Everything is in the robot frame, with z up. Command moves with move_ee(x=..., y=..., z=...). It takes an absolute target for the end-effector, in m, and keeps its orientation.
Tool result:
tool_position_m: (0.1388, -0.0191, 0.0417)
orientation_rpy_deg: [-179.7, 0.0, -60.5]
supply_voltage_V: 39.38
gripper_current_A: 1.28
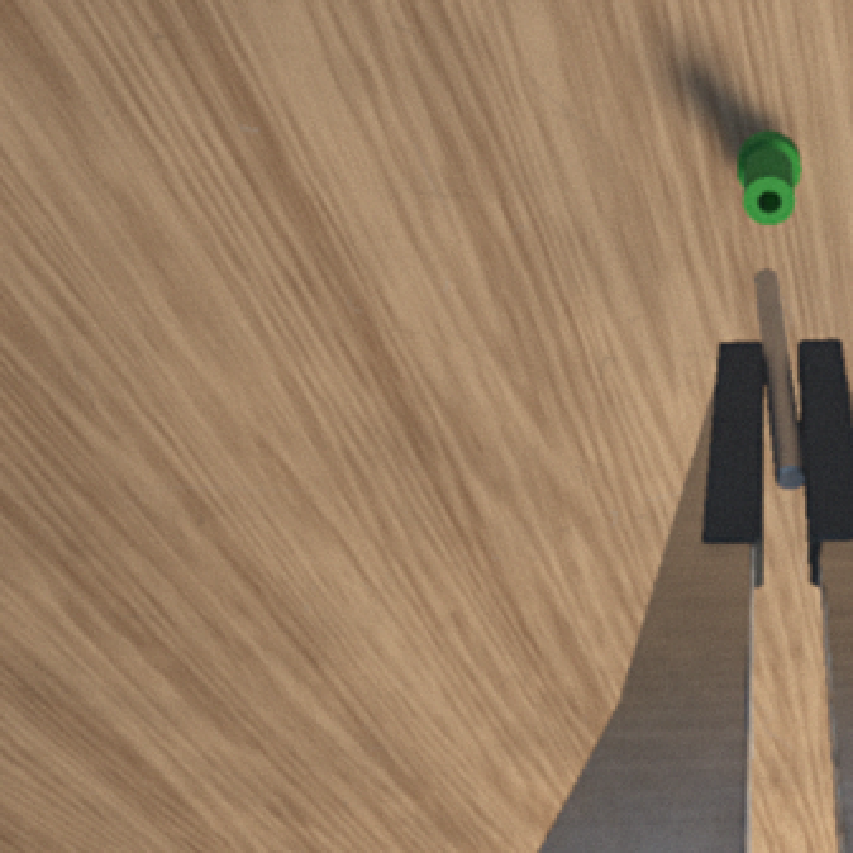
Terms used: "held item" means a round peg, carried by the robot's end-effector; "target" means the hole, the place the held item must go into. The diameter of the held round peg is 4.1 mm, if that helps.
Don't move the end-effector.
move_ee(x=0.1388, y=-0.0191, z=0.0417)
